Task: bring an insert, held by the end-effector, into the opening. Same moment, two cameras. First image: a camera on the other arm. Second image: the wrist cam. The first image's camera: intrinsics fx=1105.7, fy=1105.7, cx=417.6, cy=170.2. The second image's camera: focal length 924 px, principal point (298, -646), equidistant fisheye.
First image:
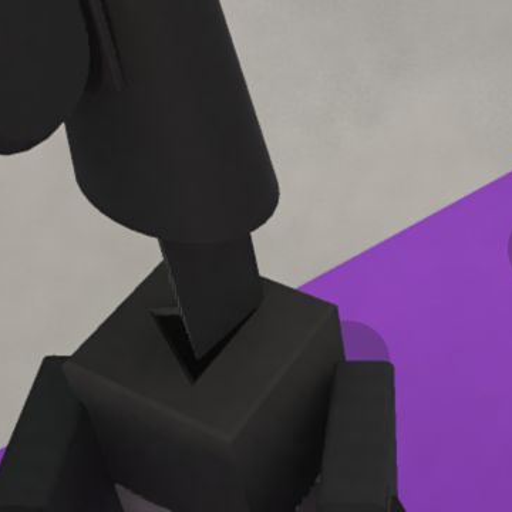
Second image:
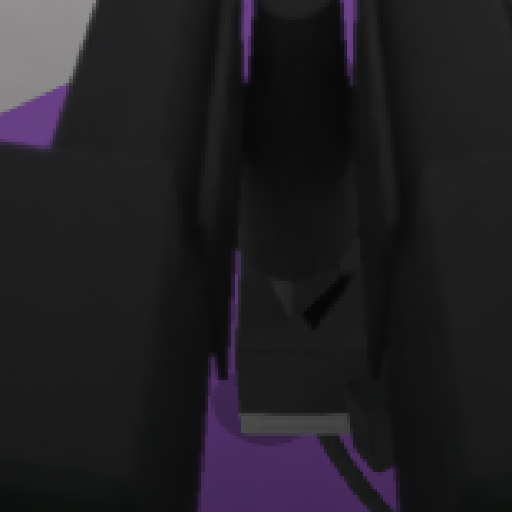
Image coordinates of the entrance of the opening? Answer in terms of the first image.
(201, 331)

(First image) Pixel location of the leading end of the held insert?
(212, 318)

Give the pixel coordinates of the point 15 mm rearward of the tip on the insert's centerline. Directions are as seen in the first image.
(176, 184)

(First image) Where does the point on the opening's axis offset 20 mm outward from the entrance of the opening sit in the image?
(149, 145)

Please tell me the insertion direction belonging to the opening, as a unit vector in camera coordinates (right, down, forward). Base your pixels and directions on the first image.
[0.05, 0.75, 0.66]

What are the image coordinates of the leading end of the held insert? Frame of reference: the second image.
(298, 291)

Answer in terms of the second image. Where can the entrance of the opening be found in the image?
(312, 292)

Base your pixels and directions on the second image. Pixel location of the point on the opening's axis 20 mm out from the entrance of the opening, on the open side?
(314, 188)

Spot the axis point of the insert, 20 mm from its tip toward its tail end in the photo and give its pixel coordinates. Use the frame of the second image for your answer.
(298, 187)

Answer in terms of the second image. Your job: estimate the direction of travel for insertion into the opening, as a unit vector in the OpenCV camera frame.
[0.00, 1.00, -0.01]

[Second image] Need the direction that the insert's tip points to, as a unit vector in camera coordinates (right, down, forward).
[0.00, 1.00, -0.01]

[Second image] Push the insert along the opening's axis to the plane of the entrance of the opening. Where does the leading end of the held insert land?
(298, 291)

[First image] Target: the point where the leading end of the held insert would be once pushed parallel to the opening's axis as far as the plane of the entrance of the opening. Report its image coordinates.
(212, 320)

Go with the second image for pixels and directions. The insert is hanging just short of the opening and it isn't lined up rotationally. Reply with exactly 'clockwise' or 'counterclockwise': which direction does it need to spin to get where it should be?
counterclockwise

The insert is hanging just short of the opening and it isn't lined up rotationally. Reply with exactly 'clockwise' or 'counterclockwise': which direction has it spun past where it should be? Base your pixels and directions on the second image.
clockwise

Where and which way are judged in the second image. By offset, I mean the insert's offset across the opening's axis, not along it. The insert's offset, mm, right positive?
-1.4 mm
